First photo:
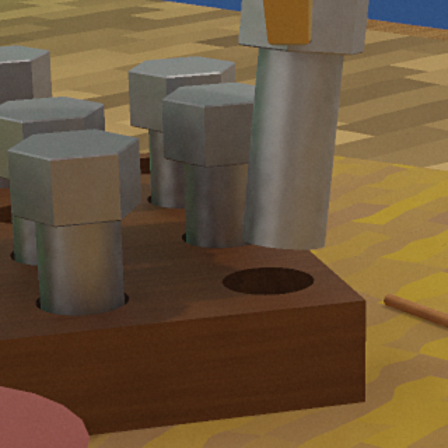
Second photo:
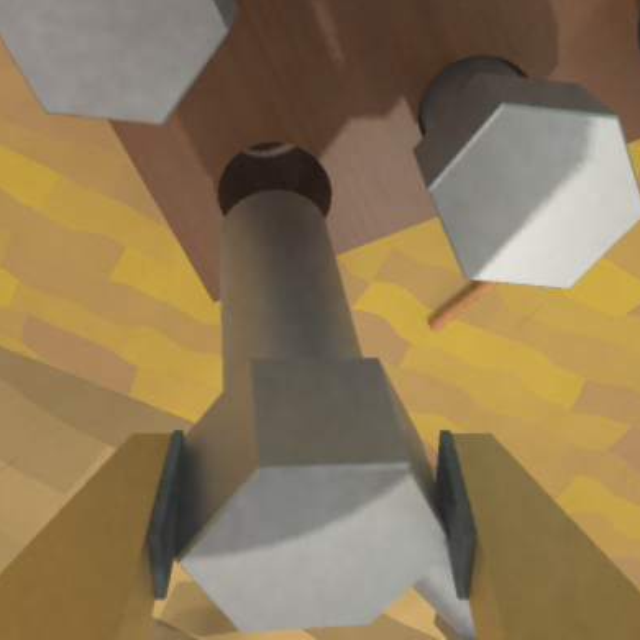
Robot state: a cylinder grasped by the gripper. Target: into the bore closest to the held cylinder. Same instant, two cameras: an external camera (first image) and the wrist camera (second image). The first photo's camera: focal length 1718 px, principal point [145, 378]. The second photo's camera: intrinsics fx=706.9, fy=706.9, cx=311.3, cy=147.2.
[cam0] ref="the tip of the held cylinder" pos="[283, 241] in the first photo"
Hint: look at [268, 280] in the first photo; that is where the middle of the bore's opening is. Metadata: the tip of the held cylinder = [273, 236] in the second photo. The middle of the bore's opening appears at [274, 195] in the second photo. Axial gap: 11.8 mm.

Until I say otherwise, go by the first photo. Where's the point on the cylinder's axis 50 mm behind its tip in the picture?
[299, 66]

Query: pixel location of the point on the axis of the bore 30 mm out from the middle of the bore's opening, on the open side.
[266, 180]

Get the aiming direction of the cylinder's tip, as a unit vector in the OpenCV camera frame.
[-0.07, 0.97, 0.25]

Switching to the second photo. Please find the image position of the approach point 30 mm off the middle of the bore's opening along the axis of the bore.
[267, 261]

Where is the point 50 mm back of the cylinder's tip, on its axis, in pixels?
[299, 412]

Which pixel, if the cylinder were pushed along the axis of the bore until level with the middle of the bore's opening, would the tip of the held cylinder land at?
[276, 212]

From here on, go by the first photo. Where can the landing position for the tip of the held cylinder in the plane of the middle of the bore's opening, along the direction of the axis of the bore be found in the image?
[283, 280]

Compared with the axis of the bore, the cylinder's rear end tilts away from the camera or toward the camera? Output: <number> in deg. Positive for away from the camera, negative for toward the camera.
+7

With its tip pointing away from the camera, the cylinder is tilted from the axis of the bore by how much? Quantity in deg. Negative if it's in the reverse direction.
-7

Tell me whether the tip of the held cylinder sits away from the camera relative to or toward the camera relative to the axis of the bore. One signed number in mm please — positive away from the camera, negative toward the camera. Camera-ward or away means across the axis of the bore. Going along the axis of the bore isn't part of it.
-0.4

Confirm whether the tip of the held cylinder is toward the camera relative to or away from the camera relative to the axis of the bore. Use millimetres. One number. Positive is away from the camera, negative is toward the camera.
-0.4

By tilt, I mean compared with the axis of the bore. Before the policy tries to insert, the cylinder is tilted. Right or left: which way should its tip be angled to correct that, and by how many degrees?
Right, 6 degrees

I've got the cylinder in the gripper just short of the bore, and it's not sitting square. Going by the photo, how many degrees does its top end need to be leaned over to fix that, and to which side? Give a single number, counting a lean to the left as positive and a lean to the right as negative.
6°

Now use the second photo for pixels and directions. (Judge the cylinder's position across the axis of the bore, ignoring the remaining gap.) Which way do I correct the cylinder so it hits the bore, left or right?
left

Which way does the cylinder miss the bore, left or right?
right
